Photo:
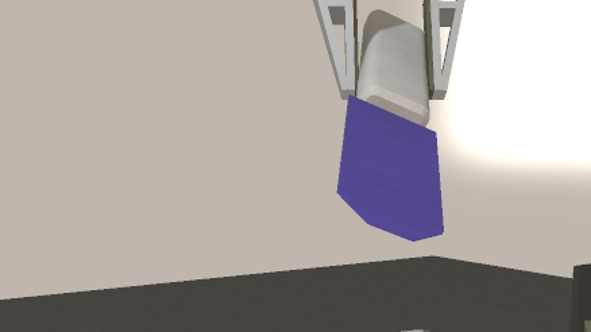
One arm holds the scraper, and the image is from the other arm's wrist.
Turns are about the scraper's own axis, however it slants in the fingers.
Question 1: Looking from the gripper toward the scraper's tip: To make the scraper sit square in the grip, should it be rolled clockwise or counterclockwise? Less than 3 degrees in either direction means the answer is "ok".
Clockwise
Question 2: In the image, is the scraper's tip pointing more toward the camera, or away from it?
Toward
